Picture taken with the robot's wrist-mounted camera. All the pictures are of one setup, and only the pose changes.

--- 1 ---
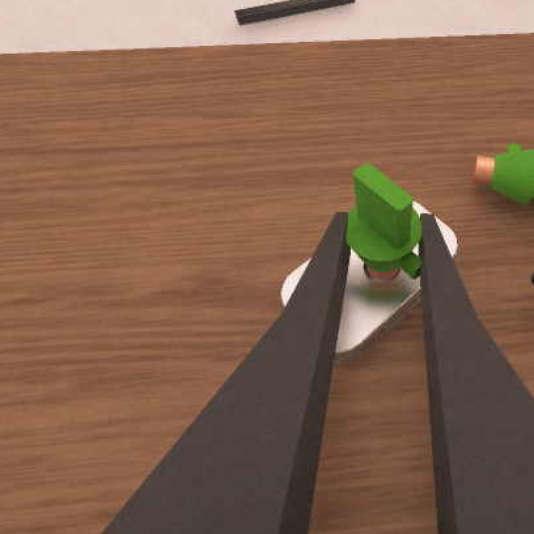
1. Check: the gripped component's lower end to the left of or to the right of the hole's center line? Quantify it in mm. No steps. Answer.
0 mm
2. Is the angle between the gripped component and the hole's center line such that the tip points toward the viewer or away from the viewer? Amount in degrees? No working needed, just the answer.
0°
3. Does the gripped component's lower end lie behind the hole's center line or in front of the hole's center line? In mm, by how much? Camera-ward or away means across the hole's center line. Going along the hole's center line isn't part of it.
0 mm
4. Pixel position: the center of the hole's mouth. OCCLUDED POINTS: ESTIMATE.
(382, 266)
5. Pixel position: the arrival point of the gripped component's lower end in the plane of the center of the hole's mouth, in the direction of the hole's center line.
(383, 265)
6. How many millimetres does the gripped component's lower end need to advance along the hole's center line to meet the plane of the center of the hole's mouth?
0 mm

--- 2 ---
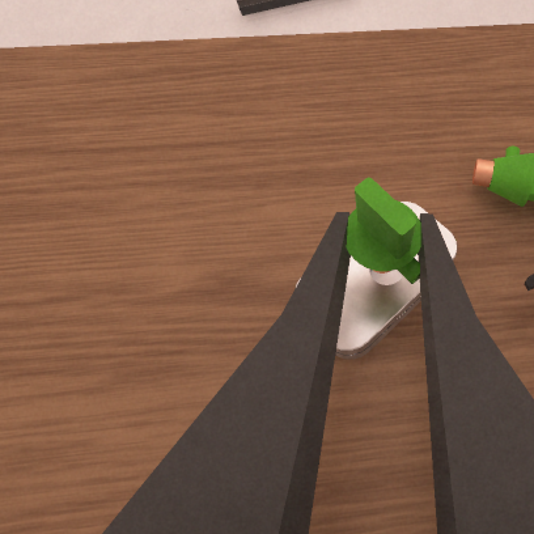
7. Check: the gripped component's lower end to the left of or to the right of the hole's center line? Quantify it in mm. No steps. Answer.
Left, 2 mm
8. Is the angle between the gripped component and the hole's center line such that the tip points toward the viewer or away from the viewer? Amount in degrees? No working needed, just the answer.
Away, 7°
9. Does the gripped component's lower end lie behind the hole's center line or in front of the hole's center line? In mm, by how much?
0 mm
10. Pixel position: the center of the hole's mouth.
(386, 268)
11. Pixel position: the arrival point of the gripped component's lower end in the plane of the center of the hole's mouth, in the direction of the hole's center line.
(382, 269)
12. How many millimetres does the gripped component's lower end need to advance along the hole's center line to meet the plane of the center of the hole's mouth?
10 mm
